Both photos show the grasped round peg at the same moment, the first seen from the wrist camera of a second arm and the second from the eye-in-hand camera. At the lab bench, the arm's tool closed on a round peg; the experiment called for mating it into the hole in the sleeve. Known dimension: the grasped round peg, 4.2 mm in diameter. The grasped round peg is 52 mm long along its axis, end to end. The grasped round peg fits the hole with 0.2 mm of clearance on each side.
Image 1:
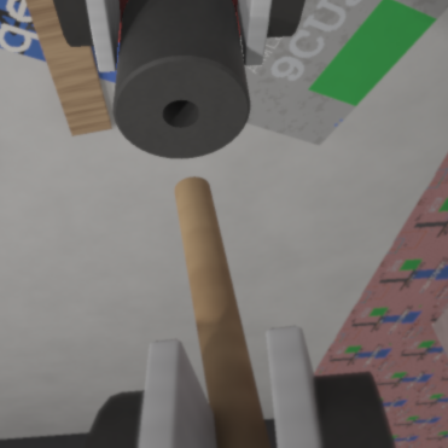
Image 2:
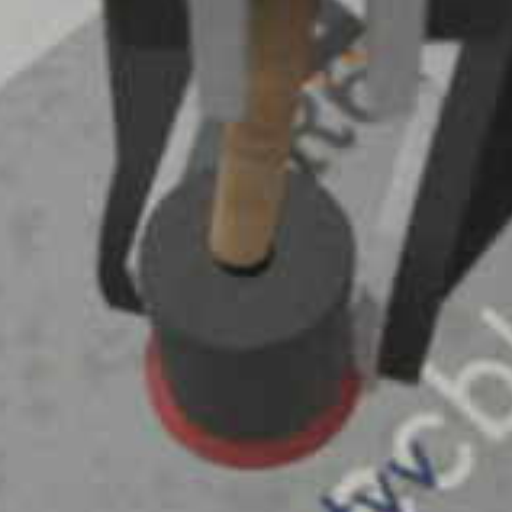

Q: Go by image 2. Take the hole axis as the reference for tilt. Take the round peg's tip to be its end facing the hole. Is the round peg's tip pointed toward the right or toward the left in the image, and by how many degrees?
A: Toward the left, 7°
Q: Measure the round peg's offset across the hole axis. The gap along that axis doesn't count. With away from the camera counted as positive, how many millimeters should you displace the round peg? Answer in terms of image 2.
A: 3.8 mm
